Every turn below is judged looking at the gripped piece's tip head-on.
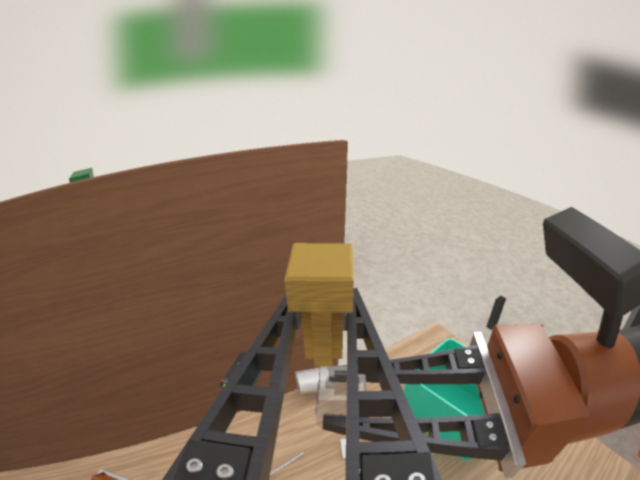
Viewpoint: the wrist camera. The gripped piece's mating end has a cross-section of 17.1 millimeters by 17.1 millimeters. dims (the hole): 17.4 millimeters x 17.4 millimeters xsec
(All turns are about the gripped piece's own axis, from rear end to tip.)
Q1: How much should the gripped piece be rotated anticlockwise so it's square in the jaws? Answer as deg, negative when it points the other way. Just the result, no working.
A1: 0
